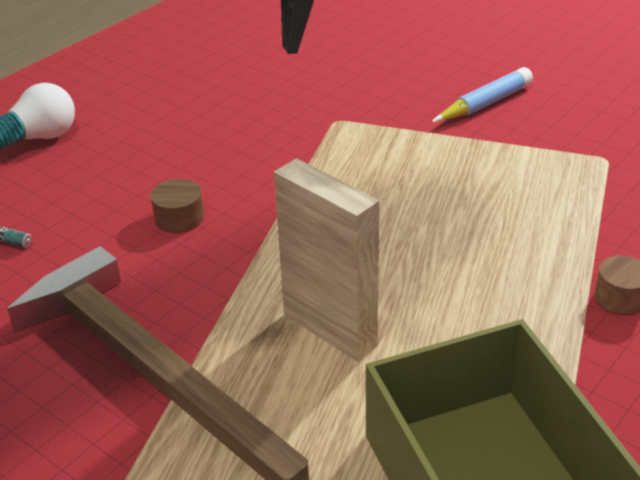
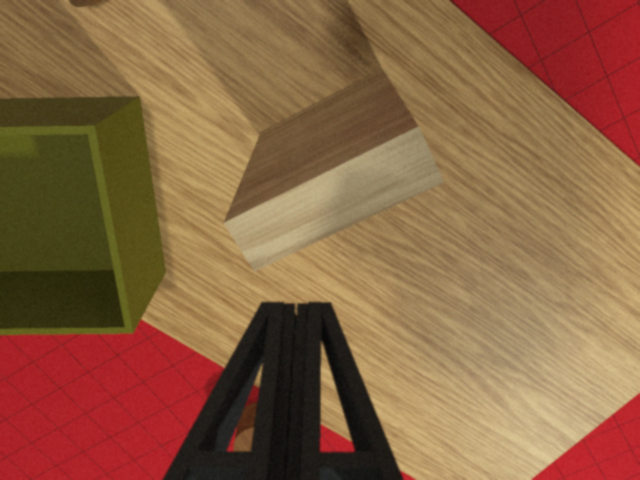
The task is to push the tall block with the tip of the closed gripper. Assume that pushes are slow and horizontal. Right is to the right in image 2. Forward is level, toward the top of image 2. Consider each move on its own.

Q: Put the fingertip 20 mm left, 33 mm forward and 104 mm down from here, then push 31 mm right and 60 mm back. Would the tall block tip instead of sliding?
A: Yes

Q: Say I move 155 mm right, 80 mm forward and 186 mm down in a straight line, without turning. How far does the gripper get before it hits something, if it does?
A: All the way
